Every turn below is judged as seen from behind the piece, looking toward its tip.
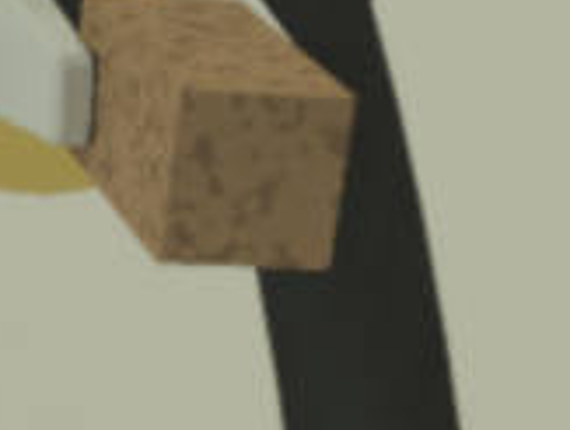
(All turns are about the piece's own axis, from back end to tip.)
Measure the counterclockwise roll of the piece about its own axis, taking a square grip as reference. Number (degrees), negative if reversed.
4
